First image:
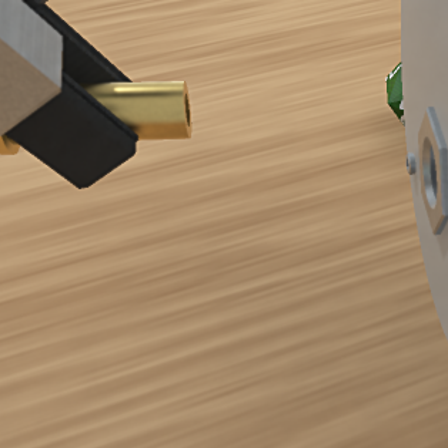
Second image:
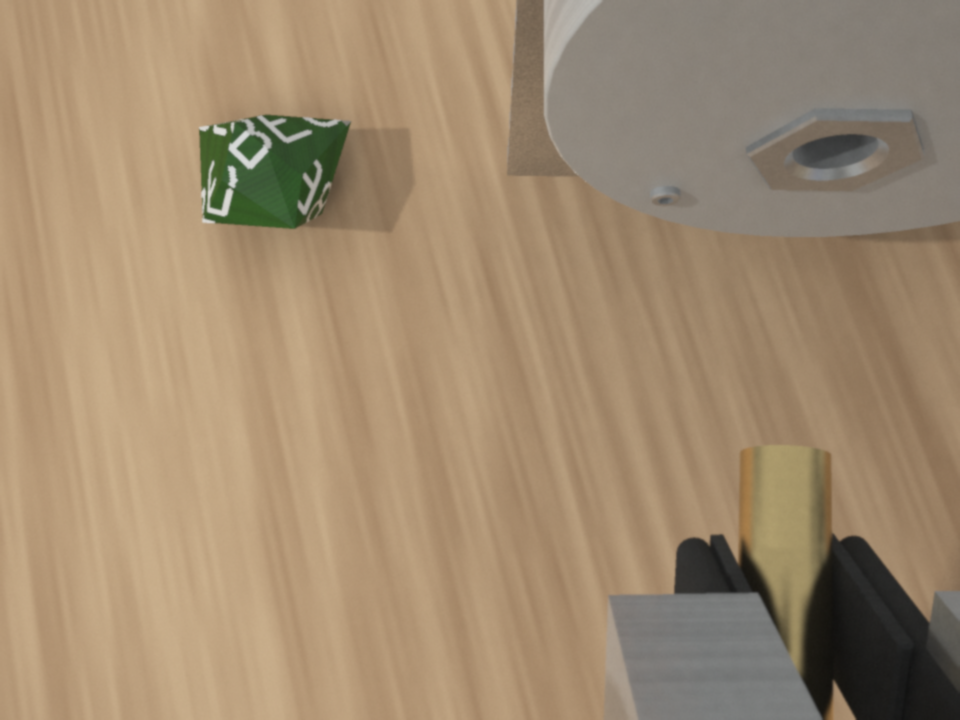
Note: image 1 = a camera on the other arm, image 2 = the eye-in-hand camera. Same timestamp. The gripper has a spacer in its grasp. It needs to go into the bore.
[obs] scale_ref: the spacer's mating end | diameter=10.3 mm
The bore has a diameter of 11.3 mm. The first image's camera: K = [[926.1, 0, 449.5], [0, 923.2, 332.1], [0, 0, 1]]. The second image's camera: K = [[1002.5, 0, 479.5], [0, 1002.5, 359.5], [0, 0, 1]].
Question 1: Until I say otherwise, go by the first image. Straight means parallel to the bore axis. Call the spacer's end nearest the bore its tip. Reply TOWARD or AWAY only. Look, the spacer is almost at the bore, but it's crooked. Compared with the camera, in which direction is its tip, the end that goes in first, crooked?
TOWARD

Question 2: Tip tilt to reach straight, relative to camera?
3° away from the camera.

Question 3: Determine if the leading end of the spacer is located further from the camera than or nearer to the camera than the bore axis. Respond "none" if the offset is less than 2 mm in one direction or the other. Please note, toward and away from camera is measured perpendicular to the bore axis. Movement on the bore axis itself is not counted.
Further

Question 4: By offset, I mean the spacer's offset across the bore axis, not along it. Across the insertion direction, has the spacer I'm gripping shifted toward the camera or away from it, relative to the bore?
It has shifted away from the camera.

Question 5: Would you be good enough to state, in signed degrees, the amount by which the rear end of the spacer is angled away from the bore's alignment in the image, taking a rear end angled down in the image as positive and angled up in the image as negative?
-3°

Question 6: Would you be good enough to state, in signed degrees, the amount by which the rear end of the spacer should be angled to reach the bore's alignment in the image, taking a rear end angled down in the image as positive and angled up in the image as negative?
+3°
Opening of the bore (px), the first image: (429, 172)
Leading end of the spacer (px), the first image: (187, 110)
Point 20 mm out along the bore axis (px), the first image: (324, 181)
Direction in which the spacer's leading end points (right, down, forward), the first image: [0.99, -0.06, 0.14]
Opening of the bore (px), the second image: (835, 158)
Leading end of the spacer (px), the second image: (785, 454)
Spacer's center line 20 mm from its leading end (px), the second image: (784, 629)
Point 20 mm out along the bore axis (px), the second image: (847, 295)
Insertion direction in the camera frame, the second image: [0.02, -0.96, 0.27]
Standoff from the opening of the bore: 43.2 mm
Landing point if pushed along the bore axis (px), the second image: (762, 124)
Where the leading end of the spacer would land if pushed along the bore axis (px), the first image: (419, 93)

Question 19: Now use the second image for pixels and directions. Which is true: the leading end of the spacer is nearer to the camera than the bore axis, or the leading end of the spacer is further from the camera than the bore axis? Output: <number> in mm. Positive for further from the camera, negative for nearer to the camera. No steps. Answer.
-12.7

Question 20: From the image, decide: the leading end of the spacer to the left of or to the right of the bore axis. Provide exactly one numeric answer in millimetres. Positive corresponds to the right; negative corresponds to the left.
-8.9

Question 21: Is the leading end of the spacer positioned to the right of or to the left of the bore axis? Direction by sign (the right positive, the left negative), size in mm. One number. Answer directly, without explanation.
-8.9
